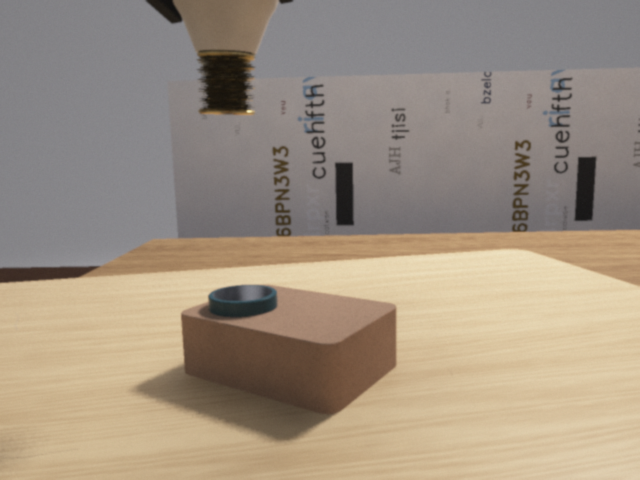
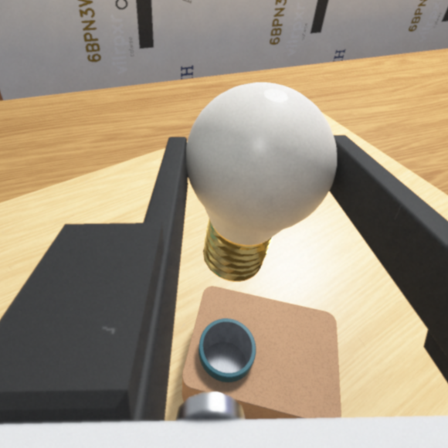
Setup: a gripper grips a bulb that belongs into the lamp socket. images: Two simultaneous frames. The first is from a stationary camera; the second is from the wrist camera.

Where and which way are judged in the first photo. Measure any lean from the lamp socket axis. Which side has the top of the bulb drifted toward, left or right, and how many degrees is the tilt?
Right, 2.3°
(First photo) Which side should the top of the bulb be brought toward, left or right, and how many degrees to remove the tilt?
Left, 2.3°
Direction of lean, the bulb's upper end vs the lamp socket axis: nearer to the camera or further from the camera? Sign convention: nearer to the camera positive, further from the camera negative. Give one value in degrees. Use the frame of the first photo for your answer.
3.5
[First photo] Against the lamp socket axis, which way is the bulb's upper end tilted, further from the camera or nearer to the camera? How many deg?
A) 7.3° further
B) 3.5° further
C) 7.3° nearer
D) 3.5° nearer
D
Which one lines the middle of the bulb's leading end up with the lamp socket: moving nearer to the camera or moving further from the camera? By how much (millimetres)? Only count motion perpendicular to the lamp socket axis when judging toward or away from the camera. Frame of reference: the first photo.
3 mm nearer
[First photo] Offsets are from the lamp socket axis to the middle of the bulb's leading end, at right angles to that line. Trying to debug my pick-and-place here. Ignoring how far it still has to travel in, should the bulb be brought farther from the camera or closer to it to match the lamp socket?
Closer
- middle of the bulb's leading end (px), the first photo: x=226, y=114
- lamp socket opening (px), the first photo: x=242, y=292
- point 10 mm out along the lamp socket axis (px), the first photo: x=241, y=271
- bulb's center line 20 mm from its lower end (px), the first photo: x=226, y=67
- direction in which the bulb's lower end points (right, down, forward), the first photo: [-0.03, 0.97, 0.22]
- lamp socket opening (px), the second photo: x=227, y=345
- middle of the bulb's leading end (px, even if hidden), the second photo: x=232, y=255
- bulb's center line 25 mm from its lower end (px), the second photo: x=243, y=217
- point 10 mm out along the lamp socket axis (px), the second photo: x=229, y=337
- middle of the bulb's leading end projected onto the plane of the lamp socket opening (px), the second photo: x=220, y=343
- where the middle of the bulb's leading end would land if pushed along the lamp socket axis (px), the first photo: x=236, y=291
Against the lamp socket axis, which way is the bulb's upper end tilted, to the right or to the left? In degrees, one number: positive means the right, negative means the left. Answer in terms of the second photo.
4.1
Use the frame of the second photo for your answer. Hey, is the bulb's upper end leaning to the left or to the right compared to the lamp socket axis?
right
